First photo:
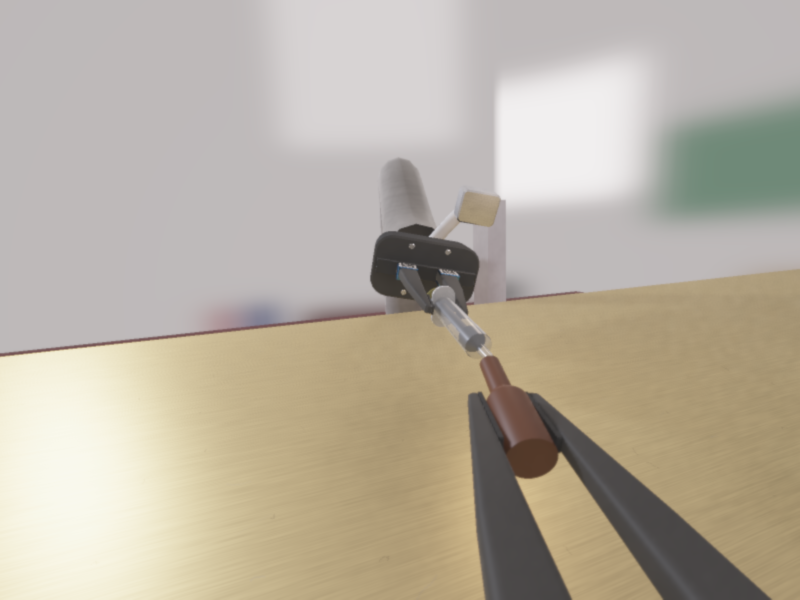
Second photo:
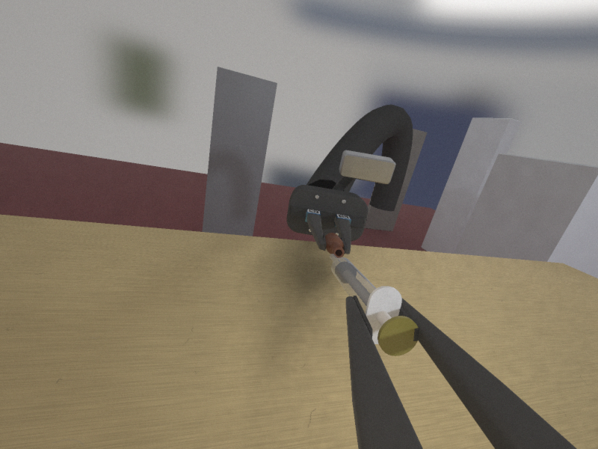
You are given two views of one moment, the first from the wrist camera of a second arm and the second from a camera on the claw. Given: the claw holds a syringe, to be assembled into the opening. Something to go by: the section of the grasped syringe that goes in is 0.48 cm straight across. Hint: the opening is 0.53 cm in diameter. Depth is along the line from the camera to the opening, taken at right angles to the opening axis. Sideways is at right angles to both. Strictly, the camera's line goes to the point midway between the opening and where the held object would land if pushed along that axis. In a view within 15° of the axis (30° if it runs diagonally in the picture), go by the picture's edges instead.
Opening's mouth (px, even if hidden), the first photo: (489, 363)
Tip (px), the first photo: (499, 369)
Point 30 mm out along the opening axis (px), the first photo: (475, 331)
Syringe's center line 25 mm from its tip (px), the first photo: (477, 344)
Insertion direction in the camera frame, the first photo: [0.00, 0.37, -0.93]
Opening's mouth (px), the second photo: (338, 252)
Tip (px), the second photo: (332, 256)
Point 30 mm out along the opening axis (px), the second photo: (344, 263)
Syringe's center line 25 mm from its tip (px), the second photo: (341, 267)
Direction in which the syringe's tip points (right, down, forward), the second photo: [-0.14, -0.20, 0.97]
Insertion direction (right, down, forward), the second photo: [0.02, -0.11, 0.99]
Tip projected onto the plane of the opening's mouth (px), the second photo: (332, 255)
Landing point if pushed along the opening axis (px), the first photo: (499, 369)
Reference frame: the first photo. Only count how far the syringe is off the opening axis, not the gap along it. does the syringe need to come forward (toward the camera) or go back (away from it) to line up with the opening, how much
forward, 4.9 mm
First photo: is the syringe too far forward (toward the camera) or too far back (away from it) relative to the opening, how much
too far back, 4.9 mm
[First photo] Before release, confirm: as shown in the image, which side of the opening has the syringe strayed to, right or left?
Right
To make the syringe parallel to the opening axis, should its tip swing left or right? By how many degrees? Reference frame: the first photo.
10.7° left
